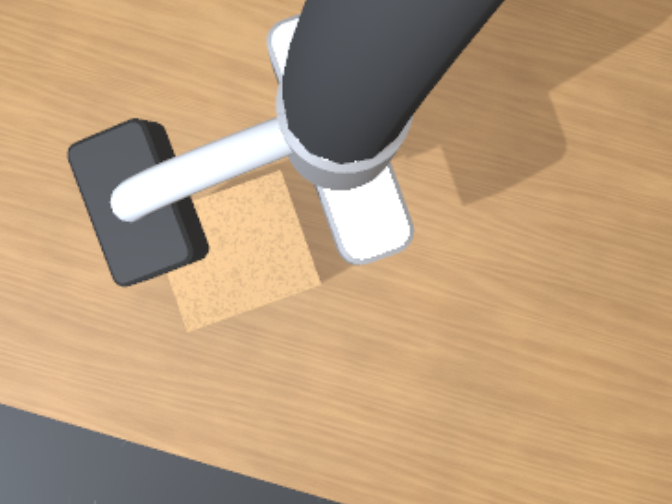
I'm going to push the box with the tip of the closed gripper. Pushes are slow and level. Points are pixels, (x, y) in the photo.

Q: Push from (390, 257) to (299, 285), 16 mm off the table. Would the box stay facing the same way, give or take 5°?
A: No.
